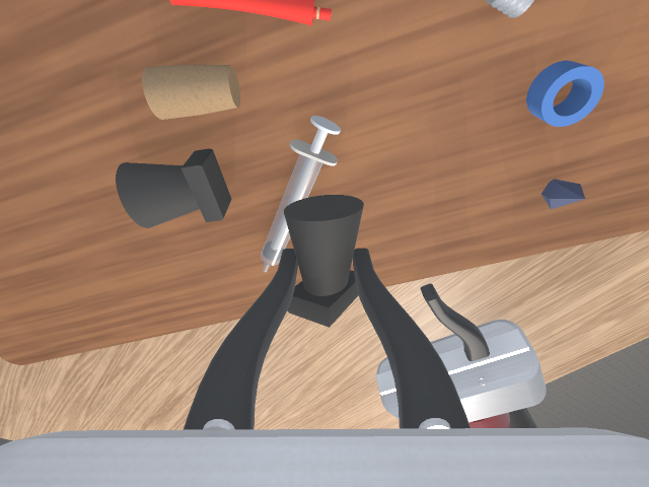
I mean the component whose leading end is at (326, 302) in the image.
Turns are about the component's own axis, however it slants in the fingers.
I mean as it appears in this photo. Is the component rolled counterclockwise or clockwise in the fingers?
Clockwise

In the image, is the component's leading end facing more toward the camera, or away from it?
Away

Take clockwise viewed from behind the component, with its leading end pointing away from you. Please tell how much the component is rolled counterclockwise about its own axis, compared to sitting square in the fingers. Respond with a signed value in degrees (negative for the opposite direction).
-31

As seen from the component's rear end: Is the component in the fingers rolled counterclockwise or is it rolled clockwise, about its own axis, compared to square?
Clockwise
